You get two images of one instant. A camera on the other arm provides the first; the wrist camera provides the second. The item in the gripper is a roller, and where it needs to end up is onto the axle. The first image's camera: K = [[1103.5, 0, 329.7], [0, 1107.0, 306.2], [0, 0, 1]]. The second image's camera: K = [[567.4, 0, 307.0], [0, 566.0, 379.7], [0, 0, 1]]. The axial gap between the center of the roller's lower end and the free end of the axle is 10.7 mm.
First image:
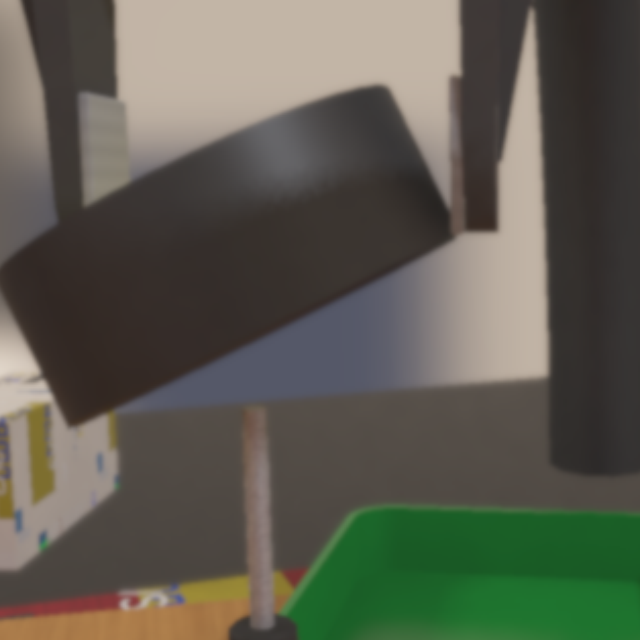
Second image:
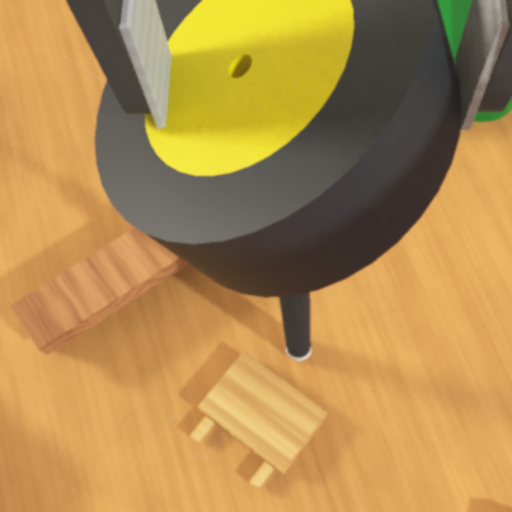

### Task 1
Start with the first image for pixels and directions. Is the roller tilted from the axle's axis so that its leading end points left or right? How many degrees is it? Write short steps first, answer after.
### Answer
Leading end at (267, 331)
10 mm back along its center line: (231, 257)
If it were straight, that would be at (264, 248)
The difference has a component of 33.8 px left
At about 8.31 px/mm, that's 33.8 / 8.31 = 4.1 mm
Its tail end leans asin(4.1 / 10) = 24° that way, so its leading end points right
Answer: 24 deg right
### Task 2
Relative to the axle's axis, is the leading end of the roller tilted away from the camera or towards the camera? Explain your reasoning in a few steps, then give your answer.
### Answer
If it were straight, the roller would be seen about 83° from end-on
It's seen about 89° from end-on
Its tail end leans 89 - 83 = 6° away from the camera, so its leading end points towards the camera
Answer: Towards
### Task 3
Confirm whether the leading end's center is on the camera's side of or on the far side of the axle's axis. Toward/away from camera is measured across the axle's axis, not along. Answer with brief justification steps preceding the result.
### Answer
The first image: leading end at (267, 331), axle at (254, 408)
The second image: leading end at (302, 151), axle at (283, 158)
Let g be the gap along the axis, d the offset away from the first image's camera, and s the offset to the right in the first image
s ≈ 2.1 mm
In the first image it looks 9.1 mm out along the axis: 0.98 g + 0.19 d = 9.1
In the second image it looks 0.9 mm out along the axis: 0.6 g + 0.79 d + 0.13 s = 0.9
Solving: g = 10.7 mm, d = -7.3 mm
Answer: Camera's side
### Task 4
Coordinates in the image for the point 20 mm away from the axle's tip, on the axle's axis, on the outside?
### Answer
(248, 252)
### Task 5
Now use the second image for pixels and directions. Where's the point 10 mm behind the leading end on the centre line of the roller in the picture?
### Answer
(273, 111)
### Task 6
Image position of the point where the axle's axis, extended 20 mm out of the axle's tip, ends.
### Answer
(276, 74)
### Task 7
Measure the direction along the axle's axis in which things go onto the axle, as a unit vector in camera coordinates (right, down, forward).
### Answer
[0.01, 0.27, 0.96]
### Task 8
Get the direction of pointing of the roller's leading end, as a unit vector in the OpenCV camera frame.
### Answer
[0.43, 0.24, 0.87]
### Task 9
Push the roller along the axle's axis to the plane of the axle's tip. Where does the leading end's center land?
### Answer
(303, 189)
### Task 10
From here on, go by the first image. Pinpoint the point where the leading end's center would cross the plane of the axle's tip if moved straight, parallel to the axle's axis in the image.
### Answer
(271, 419)
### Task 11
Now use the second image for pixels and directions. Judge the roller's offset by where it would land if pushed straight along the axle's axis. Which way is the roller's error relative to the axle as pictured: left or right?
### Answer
Right
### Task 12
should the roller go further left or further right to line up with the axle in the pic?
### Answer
further left
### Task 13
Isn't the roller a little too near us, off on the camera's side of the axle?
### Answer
Yes
